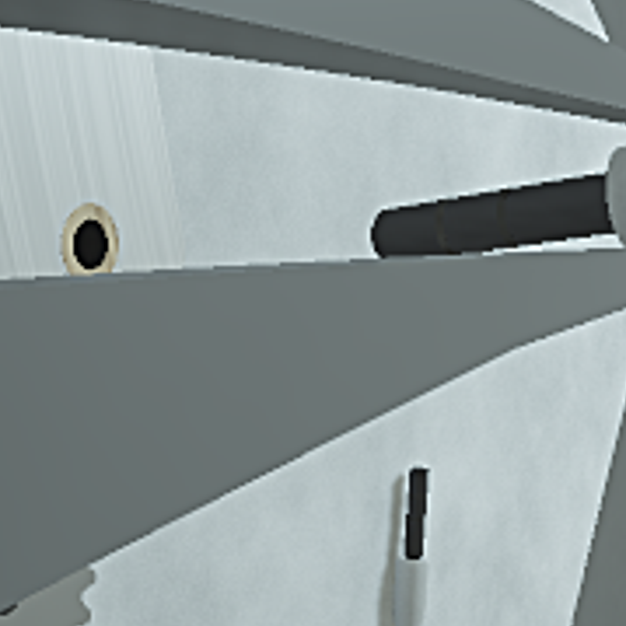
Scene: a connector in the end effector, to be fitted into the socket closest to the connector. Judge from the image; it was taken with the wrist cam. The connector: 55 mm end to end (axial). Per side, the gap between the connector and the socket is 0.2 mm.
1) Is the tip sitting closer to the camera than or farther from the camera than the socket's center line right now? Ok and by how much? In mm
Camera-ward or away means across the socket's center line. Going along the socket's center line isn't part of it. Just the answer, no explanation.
0 mm

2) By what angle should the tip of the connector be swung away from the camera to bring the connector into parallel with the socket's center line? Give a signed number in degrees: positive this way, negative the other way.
0

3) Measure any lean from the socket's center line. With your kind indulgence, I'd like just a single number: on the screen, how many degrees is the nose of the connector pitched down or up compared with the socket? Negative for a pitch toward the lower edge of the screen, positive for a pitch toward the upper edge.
-7°

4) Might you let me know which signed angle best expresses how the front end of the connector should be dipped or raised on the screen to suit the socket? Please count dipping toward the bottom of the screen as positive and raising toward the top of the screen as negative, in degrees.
-7°

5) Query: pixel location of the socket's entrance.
(90, 244)

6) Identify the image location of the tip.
(381, 238)

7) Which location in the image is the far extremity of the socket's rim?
(107, 244)

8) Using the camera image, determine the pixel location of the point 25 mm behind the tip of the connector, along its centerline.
(583, 206)

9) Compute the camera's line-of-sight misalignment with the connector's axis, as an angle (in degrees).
57°

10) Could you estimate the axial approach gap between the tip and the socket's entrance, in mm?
47 mm

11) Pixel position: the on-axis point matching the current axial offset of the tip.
(382, 238)

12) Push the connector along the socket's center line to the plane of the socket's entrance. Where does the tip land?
(89, 244)

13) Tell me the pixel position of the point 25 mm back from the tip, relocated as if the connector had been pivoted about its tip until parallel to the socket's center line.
(586, 237)
